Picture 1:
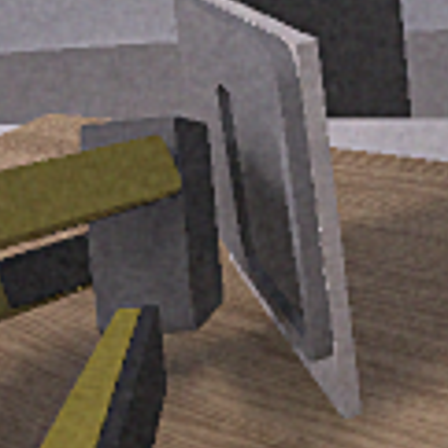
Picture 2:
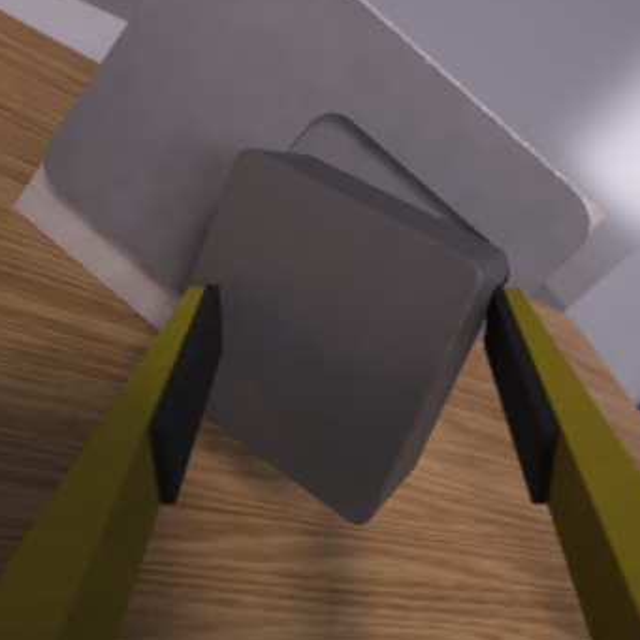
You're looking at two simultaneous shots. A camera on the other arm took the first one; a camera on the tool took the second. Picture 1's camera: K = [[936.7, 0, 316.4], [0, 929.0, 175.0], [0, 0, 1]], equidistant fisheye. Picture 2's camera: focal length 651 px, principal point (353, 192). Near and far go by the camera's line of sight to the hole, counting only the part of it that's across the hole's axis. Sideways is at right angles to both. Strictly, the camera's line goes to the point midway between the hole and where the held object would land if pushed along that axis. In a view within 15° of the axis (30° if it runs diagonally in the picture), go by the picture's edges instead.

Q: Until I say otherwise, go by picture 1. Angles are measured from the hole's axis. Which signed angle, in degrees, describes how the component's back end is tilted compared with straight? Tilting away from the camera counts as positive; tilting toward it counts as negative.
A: +19°
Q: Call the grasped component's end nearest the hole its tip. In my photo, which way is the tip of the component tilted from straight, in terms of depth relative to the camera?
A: Toward the camera
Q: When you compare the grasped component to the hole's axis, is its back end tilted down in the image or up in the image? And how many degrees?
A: 9 degrees up
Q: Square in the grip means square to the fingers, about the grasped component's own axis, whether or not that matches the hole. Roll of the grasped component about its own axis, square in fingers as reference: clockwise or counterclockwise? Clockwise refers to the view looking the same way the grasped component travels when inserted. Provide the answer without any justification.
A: clockwise
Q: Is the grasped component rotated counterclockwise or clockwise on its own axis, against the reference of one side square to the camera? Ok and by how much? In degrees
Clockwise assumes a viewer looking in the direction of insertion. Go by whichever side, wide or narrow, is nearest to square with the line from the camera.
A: 3 degrees clockwise
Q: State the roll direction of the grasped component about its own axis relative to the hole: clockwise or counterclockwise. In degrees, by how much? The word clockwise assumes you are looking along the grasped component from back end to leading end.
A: 20 degrees counterclockwise
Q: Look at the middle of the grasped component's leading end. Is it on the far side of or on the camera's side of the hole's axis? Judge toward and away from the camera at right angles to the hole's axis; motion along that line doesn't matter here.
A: camera's side
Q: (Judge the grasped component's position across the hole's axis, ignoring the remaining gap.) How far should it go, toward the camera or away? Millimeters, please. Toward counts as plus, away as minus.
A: -5.2 mm
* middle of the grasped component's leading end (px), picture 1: (202, 218)
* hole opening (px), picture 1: (258, 205)
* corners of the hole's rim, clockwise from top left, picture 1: (214, 79), (277, 131), (308, 345), (244, 260)
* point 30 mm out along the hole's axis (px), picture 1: (151, 231)
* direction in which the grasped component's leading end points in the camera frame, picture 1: [1.00, -0.09, -0.04]
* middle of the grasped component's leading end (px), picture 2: (353, 308)
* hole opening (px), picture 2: (345, 272)
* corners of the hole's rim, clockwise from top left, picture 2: (329, 100), (521, 269), (359, 422), (185, 274)
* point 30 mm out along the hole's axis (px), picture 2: (317, 328)
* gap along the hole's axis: 16.7 mm
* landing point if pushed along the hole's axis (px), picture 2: (365, 278)
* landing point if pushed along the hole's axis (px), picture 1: (262, 203)
